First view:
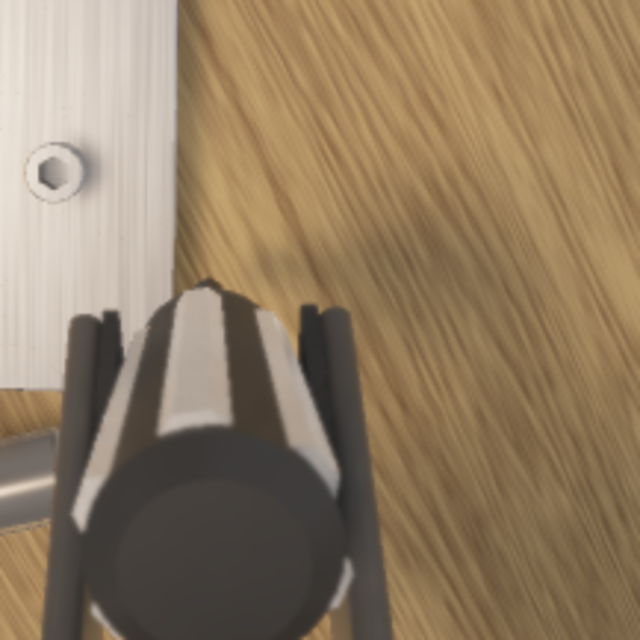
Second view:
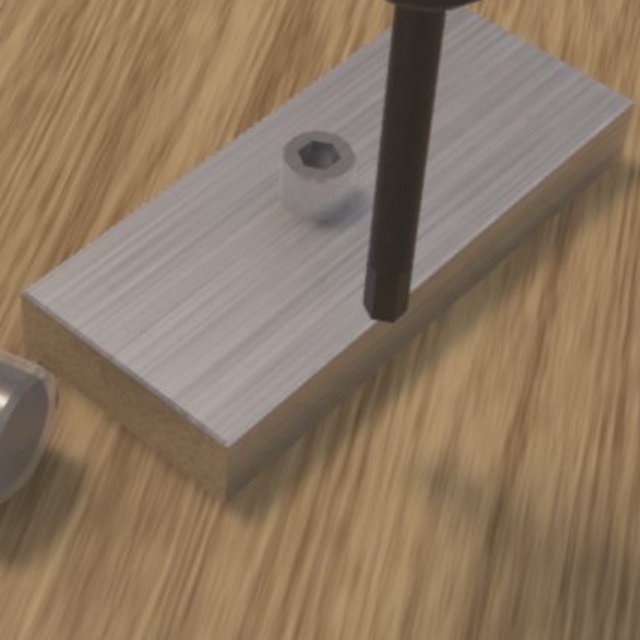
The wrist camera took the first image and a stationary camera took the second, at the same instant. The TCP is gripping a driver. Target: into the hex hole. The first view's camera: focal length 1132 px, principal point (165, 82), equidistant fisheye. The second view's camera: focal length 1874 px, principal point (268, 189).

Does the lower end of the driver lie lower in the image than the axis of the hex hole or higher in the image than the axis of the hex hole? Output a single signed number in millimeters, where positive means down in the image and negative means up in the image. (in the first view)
22.7

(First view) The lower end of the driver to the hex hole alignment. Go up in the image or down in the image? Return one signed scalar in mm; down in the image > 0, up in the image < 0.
-22.7

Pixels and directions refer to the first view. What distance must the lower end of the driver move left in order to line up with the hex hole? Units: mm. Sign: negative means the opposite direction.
30.8

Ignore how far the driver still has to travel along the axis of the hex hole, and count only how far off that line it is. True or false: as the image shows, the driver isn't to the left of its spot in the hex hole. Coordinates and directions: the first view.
True

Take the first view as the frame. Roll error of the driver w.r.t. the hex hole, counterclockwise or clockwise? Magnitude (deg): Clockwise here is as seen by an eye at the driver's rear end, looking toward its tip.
Counterclockwise, 2.3°

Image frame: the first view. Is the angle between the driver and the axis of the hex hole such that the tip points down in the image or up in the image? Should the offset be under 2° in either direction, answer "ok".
ok

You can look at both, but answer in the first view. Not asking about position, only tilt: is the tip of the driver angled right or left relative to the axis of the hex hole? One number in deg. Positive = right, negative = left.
0.6
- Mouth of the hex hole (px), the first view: (53, 173)
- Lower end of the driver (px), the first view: (208, 292)
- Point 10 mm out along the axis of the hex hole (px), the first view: (47, 176)
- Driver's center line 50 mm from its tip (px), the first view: (209, 344)
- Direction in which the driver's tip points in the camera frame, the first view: [0.03, 0.03, 1.00]
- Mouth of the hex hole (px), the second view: (319, 154)
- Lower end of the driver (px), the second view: (384, 309)
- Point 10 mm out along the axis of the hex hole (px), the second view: (322, 107)
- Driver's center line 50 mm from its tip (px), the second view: (417, 30)
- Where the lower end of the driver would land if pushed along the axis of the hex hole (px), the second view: (381, 336)
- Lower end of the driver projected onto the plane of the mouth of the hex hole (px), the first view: (208, 287)
